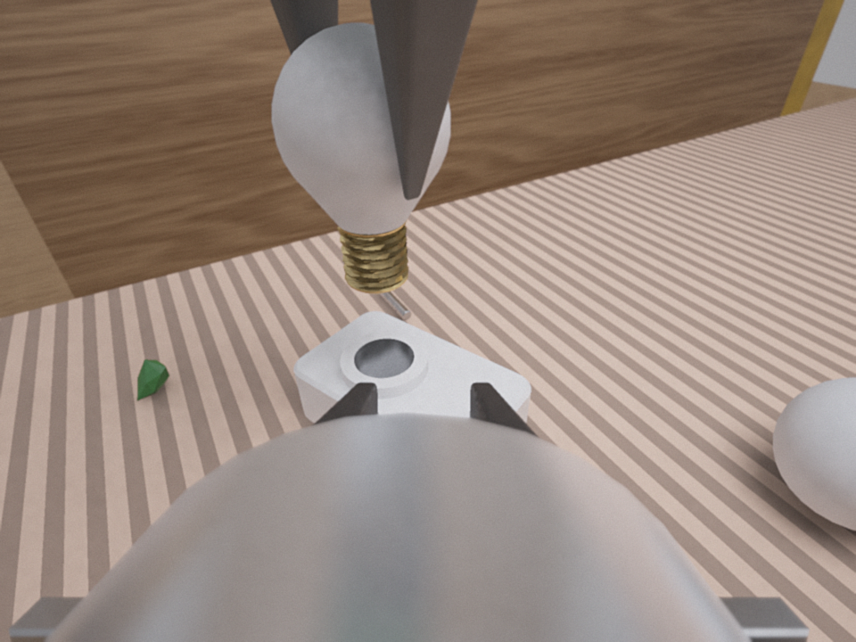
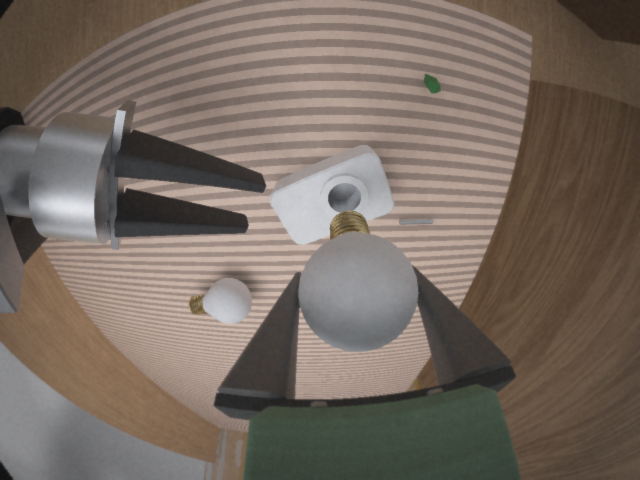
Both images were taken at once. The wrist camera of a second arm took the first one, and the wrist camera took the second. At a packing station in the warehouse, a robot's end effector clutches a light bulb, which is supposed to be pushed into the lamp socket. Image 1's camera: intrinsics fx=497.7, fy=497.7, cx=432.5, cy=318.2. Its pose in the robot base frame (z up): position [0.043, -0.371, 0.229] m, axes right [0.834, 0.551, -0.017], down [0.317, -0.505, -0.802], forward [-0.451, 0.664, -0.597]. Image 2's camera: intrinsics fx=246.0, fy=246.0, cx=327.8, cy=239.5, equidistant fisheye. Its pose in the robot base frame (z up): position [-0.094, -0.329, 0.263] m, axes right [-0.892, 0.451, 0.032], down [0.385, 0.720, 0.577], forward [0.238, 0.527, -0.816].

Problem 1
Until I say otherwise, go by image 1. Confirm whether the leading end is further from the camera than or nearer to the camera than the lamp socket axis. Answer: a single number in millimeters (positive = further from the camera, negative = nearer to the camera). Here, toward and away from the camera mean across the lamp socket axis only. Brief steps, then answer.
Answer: Image 1: leading end at [377, 277], lamp socket at [384, 357]
Image 2: leading end at [348, 226], lamp socket at [344, 198]
Let g be the gap along the axis, d the offset away from image 1's camera, and s the offset to the right in image 1
s ≈ 0.4 mm
In image 1 it looks 32.2 mm out along the axis: 0.76 g + 0.65 d = 32.2
In image 2 it looks -1.1 mm across the axis (right is positive): 0.83 d - 0.56 s = -1.1
Solving: g = 43.3 mm, d = -1.1 mm
=> -1.1
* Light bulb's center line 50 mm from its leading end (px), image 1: [366, 152]
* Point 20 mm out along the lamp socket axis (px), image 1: [380, 322]
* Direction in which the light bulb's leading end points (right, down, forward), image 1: [0.01, 0.79, 0.61]
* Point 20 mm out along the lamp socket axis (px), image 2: [346, 209]
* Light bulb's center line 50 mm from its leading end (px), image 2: [356, 278]
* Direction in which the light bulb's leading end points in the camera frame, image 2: [-0.02, -0.58, 0.82]
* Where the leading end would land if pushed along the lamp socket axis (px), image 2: [343, 198]
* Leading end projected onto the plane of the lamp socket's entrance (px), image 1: [385, 358]
